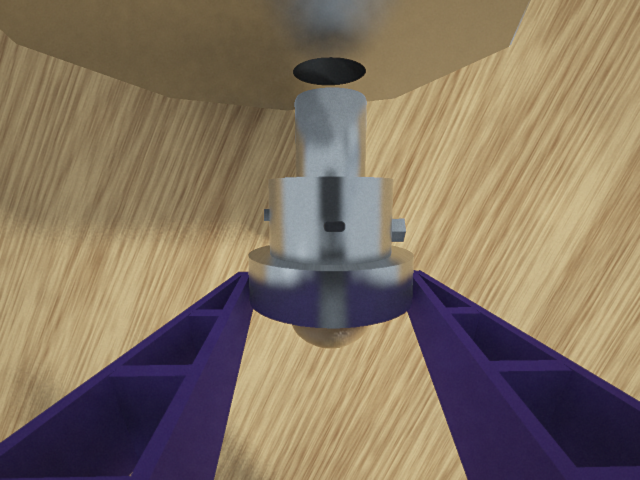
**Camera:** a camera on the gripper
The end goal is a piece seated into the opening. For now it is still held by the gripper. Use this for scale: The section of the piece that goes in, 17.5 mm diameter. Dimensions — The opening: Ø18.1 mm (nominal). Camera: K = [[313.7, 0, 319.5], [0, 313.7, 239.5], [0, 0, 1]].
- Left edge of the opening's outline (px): [293, 73]
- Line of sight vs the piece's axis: 74.1 degrees
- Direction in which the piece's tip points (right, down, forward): [0.00, -0.99, -0.14]
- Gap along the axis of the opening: 6.8 mm
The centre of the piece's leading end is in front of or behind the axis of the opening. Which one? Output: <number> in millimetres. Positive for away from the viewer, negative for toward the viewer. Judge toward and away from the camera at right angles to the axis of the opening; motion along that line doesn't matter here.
-2.5
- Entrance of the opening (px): [329, 72]
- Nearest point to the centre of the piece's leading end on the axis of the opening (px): [329, 102]
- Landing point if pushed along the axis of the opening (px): [330, 68]
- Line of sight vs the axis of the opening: 70.2 degrees
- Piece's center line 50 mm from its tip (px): [330, 297]
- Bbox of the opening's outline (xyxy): [292, 57, 366, 85]
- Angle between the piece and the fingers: 74.3 degrees
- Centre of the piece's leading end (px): [330, 99]
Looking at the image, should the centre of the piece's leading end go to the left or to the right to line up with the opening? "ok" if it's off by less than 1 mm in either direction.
ok
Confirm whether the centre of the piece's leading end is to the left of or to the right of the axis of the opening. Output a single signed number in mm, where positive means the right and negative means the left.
+0.3
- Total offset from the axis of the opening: 2.5 mm
